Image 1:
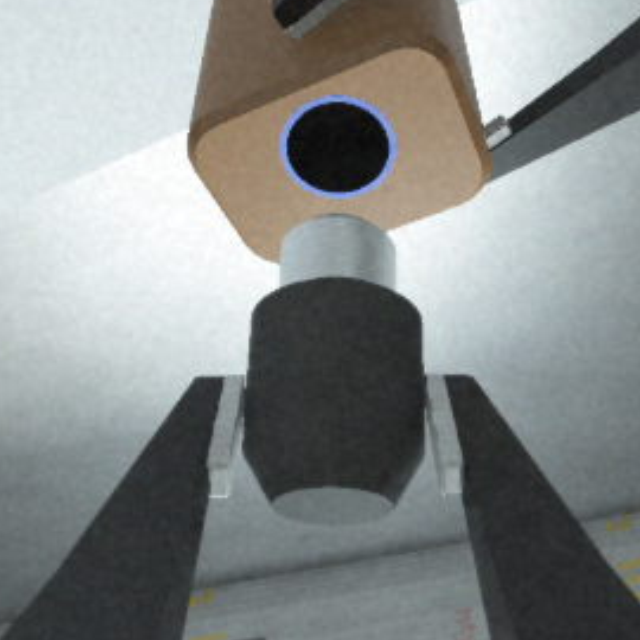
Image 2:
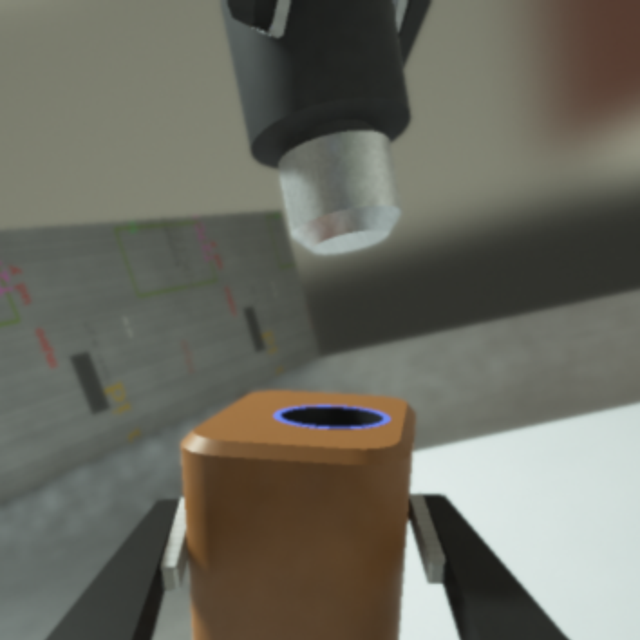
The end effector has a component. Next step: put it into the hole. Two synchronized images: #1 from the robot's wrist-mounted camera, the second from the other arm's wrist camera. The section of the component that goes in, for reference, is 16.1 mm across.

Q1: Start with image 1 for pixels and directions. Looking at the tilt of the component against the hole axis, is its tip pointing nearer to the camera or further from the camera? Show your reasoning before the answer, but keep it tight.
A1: Tip at [338, 238]
30 mm back along its center line: [334, 436]
If it were straight, that would be at [340, 398]
The difference has a component of 44.7 px further from the camera
At about 5.32 px/mm, that's 44.7 / 5.32 = 8.4 mm
Its back end leans asin(8.4 / 30) = 16° that way, so its tip points nearer to the camera
=> Nearer
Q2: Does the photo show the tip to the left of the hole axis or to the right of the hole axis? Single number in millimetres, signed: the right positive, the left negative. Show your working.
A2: Tip at [338, 238], hole at [338, 149]
Gap along the axis ≈ 25.5 mm
Pushed straight in, it lands at [337, 137]
Its miss has a component of 0.3 px to the left
Scale that way ≈ 6.28 px/mm
Offset = 0.3 / 6.28 = 0.0 mm
=> 0.0
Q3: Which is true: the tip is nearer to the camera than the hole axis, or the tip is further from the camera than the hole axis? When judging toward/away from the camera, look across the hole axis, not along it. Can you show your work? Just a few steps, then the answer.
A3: Image 1: tip at [338, 238], hole at [338, 149]
Image 2: tip at [349, 242], hole at [332, 416]
Let g be the gap along the axis, d the offset away from image 1's camera, and s the offset to the right in image 1
s ≈ 0.0 mm
In image 1 it looks 11.8 mm out along the axis: 0.54 g + 0.84 d = 11.8
In image 2 it looks 24.7 mm out along the axis: 0.98 g + 0.1 d - 0.17 s = 24.7
Solving: g = 25.4 mm, d = -2.3 mm
=> Nearer
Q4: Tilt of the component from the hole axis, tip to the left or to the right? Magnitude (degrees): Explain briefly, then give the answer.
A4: Tip at [338, 238]
30 mm back along its center line: [334, 436]
If it were straight, that would be at [340, 398]
The difference has a component of 7.2 px to the left
At about 8.22 px/mm, that's 7.2 / 8.22 = 0.9 mm
Its back end leans asin(0.9 / 30) = 2° that way, so its tip points to the right
=> Right, 2°
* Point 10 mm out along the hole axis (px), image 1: [338, 186]
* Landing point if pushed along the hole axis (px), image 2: [344, 418]
